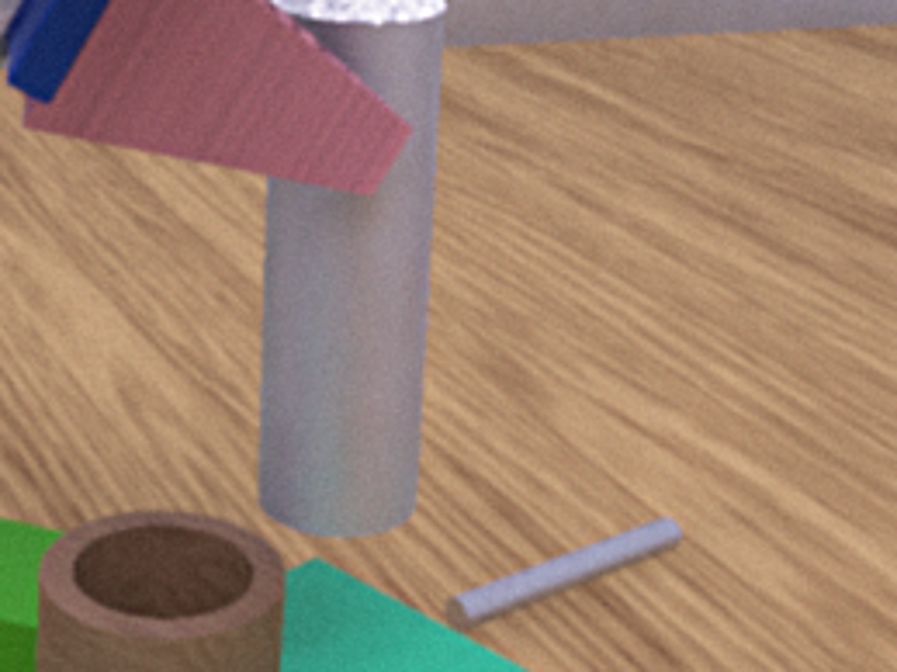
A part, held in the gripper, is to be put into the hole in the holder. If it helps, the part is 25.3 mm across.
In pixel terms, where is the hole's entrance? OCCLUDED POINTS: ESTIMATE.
(163, 570)

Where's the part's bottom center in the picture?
(337, 497)

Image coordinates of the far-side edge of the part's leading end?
(335, 461)

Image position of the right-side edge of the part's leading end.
(416, 500)

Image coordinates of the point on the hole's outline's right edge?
(253, 575)

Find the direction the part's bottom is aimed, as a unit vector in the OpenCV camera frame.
[-0.03, 0.96, 0.28]

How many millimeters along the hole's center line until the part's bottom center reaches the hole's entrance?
10.6 mm

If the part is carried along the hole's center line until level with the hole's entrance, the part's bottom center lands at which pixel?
(332, 557)

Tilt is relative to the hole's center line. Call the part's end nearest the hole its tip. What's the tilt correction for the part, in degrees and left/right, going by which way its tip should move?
1.8° left

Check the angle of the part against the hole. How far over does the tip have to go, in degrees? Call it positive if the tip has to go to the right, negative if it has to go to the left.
-1.8°

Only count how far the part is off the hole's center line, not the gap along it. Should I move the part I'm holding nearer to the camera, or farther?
I should move it nearer.

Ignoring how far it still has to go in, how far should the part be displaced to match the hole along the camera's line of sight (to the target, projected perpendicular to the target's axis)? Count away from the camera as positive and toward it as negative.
-6.8 mm

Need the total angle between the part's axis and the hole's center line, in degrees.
1.8
